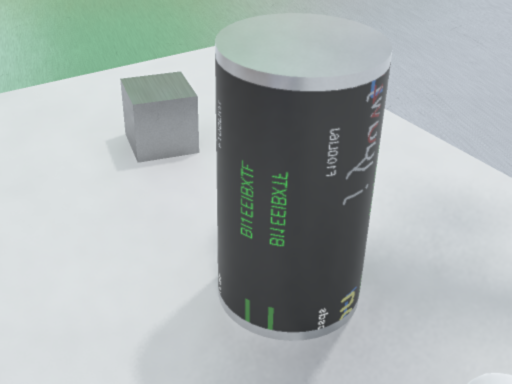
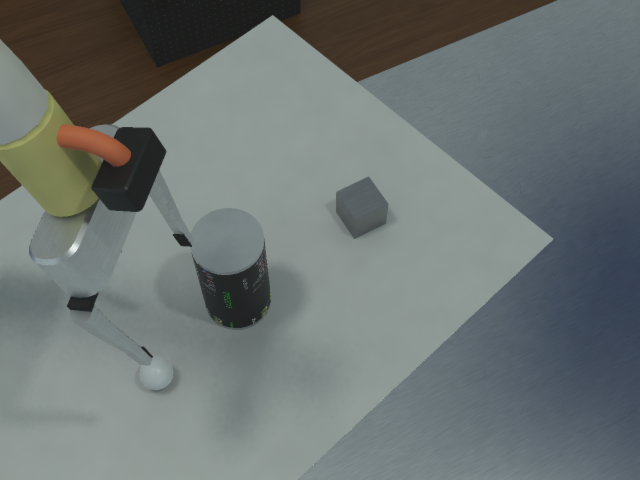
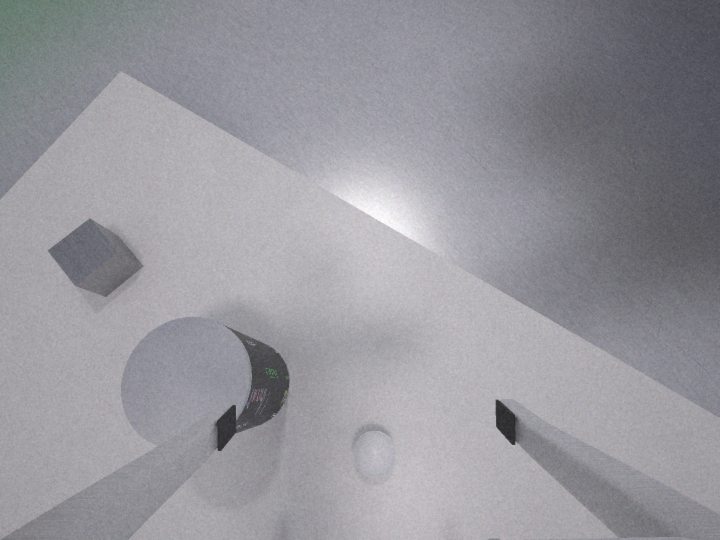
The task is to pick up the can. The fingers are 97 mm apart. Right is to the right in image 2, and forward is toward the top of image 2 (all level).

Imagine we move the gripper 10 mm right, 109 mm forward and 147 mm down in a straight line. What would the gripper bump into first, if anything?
The can
